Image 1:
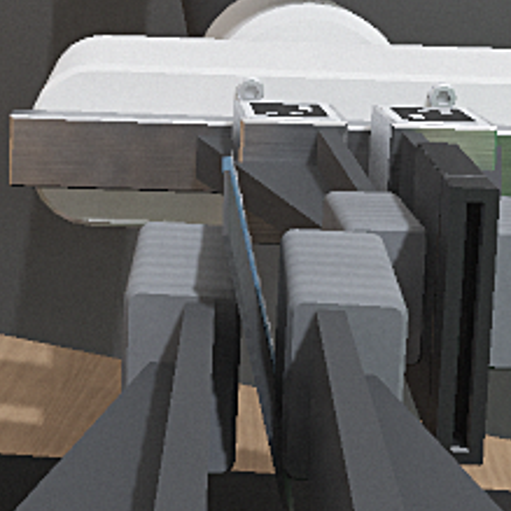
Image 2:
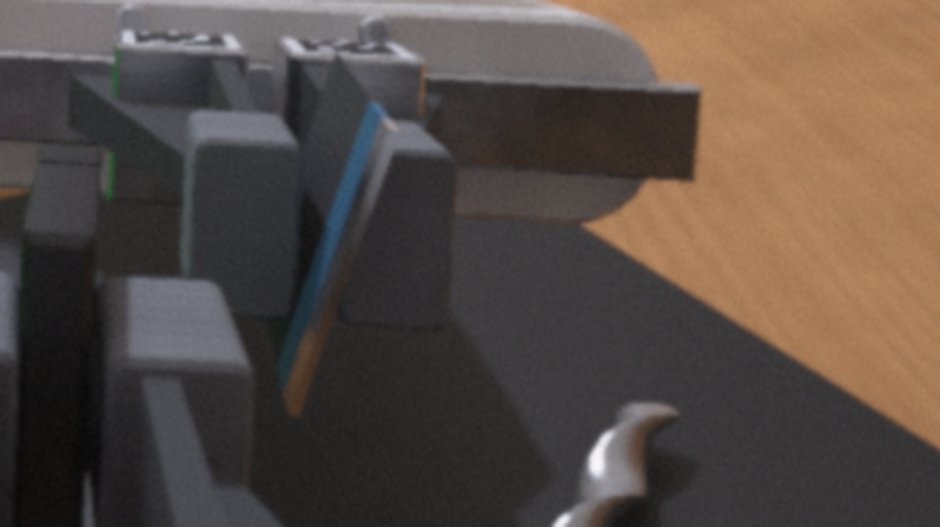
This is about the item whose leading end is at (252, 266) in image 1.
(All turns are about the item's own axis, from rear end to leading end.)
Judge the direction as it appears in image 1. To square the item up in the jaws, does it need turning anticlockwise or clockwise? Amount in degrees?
14° clockwise

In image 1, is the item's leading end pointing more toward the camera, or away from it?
Away

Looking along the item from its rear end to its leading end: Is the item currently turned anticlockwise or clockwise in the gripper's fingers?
Anticlockwise
